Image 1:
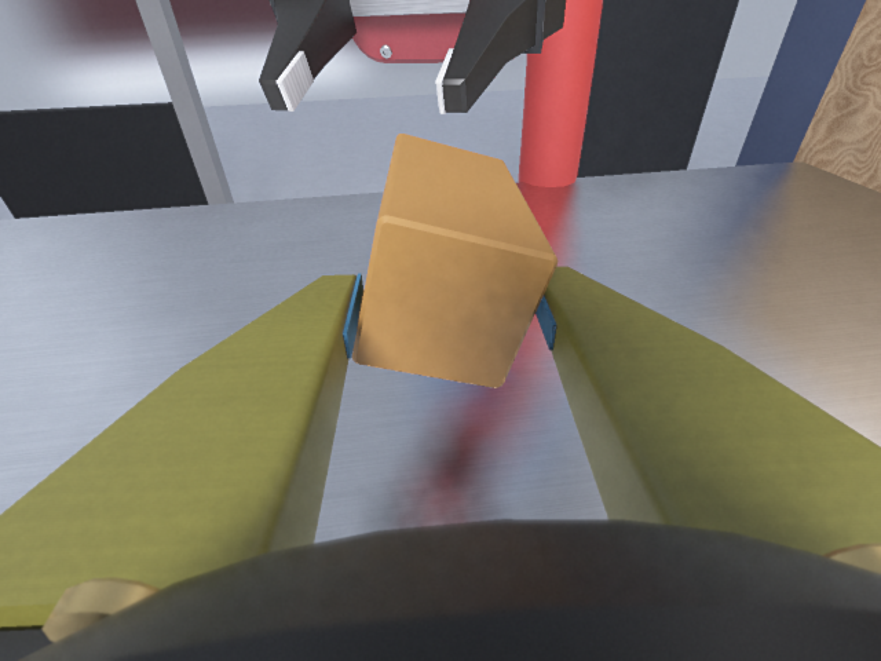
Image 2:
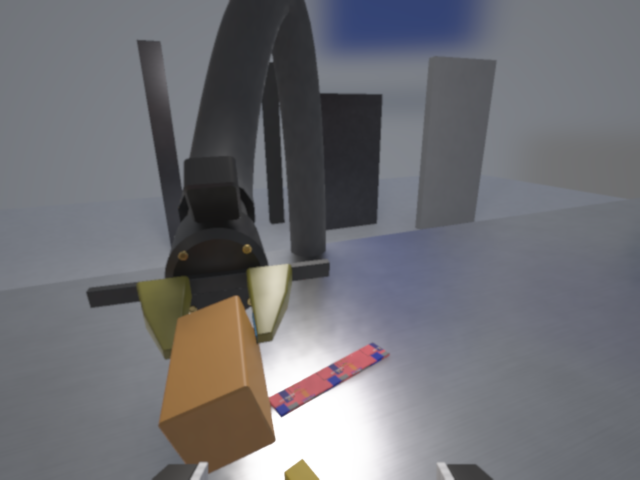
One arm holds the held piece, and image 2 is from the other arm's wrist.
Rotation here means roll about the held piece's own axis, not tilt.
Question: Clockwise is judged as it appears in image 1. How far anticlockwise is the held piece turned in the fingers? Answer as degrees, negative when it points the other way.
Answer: -16
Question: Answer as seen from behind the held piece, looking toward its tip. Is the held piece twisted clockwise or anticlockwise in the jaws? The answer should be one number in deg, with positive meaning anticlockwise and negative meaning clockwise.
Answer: -16
